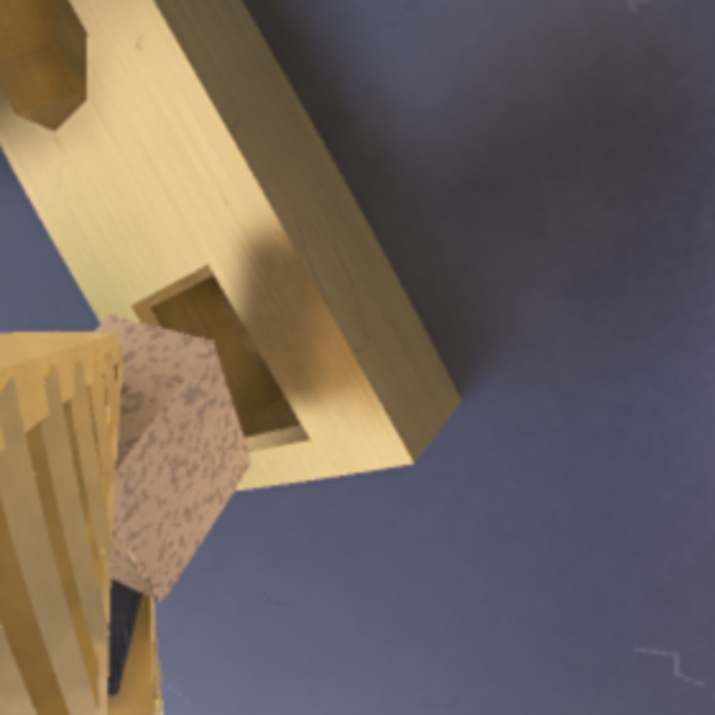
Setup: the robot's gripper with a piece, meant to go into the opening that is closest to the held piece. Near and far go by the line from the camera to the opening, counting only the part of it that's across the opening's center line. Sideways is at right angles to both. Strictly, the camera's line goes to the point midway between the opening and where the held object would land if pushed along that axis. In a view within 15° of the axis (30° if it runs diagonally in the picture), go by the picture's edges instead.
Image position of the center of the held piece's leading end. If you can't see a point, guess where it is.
[184, 390]
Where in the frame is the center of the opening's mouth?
[215, 369]
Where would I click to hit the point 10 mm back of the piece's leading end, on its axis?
[137, 454]
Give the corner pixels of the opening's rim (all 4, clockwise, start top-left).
[142, 312], [207, 279], [296, 431], [223, 447]
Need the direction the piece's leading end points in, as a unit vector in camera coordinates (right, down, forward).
[0.44, -0.66, 0.61]
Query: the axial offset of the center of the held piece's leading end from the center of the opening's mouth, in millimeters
9.1 mm
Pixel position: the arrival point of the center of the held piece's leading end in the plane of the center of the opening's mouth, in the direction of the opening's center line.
[231, 353]
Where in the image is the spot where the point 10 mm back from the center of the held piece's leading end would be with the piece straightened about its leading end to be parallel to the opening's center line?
[125, 436]
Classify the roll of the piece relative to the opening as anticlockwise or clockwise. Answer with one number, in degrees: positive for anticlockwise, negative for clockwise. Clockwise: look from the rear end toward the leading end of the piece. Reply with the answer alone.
-34
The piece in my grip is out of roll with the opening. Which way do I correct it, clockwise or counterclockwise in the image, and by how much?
Counterclockwise, by 34°.
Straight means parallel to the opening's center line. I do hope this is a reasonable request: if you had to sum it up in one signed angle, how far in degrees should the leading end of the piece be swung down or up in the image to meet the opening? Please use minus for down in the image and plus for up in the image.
-13°
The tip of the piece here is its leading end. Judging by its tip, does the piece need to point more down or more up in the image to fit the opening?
down
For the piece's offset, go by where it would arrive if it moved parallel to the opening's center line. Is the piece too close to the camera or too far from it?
Too close
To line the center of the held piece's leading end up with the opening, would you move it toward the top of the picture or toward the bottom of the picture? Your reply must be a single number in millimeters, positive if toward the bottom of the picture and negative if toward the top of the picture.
0.4
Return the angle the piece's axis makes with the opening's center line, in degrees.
14°
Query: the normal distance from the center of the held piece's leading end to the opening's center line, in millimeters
4.7 mm
